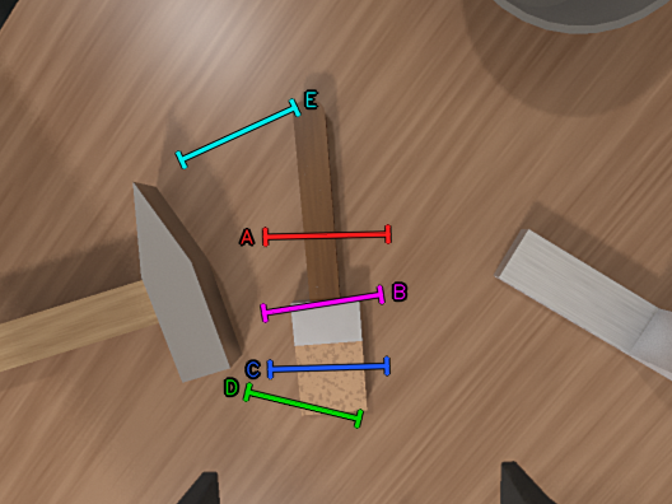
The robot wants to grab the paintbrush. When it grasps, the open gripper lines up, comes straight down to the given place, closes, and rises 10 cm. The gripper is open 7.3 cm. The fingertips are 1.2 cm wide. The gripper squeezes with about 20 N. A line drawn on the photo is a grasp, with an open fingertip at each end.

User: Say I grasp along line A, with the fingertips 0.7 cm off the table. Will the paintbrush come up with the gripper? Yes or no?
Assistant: Yes
